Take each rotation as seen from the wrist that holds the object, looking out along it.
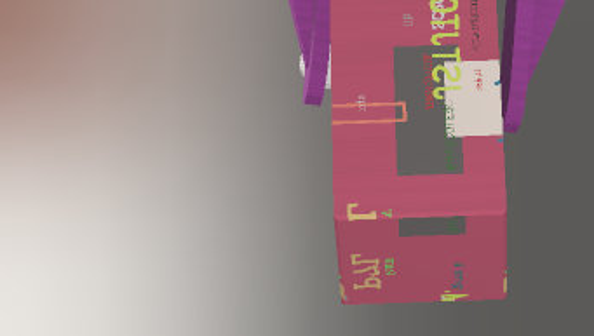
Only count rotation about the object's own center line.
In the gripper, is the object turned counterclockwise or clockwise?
clockwise

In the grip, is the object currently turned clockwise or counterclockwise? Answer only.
clockwise
